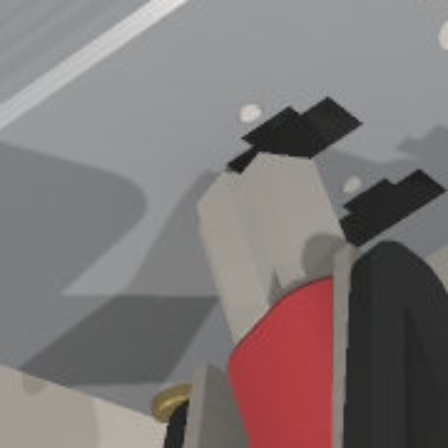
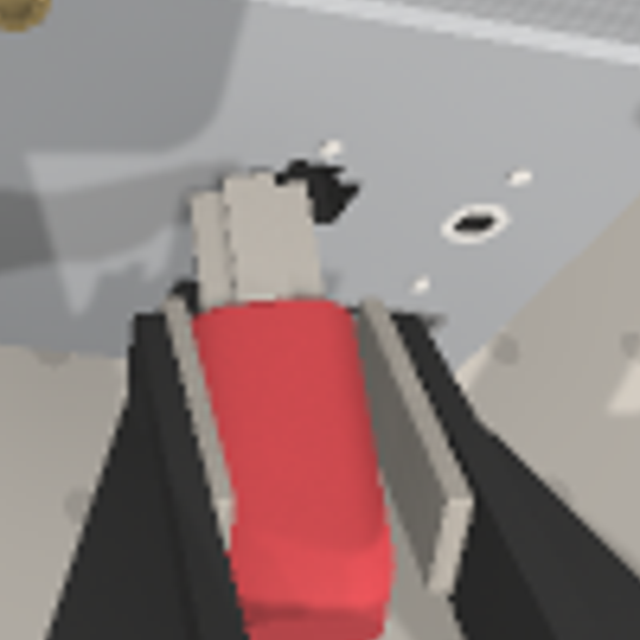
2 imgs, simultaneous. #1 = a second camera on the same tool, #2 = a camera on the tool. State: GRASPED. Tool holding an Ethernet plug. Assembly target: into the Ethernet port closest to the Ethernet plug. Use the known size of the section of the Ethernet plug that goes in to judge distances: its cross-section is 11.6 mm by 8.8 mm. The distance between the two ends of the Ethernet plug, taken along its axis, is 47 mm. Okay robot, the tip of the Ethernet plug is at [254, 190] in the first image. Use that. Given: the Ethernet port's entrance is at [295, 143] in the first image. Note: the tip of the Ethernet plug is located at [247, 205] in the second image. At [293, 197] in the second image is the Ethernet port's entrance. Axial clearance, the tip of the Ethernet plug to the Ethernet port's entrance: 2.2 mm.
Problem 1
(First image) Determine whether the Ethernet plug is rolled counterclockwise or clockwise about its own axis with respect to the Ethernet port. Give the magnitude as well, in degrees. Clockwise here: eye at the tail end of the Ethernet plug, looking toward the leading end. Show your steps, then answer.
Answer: Across its leading end, its midline runs from [217, 186] to [289, 194]
Matched to the Ethernet port, that would run from [230, 175] to [276, 205]
So it's rolled about 24° counterclockwise
So: Counterclockwise, 24°
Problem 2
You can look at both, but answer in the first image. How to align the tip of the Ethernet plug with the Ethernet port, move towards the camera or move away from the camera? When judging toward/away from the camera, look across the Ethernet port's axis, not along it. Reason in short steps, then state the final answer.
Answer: The first image: leading end at [254, 190], Ethernet port at [295, 143]
The second image: leading end at [247, 205], Ethernet port at [293, 197]
Let g be the gap along the axis, d the offset away from the first image's camera, and s the offset to the right in the first image
s ≈ -5.4 mm
In the first image it looks 2.7 mm out along the axis: 0.84 g + 0.54 d + 0.01 s = 2.7
In the second image it looks -4.7 mm across the axis (right is positive): -0.77 d + 0.64 s = -4.7
Solving: g = 2.2 mm, d = 1.6 mm
So: Towards
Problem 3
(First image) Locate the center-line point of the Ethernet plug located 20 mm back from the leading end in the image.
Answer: [321, 375]
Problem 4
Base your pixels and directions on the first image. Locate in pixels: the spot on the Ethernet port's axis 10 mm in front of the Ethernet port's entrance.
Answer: [328, 227]
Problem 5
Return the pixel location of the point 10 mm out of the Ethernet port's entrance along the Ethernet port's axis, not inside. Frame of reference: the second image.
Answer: [306, 277]
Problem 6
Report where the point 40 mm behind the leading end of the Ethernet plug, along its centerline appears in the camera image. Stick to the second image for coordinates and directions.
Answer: [297, 564]
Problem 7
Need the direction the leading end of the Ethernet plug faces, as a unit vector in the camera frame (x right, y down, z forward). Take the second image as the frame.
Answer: [-0.02, -0.87, 0.50]
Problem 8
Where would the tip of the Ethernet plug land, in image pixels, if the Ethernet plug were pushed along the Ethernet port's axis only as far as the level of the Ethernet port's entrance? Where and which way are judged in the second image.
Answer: [245, 188]
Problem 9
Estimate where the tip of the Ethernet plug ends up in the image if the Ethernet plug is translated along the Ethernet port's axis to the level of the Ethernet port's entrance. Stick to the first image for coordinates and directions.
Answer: [247, 172]
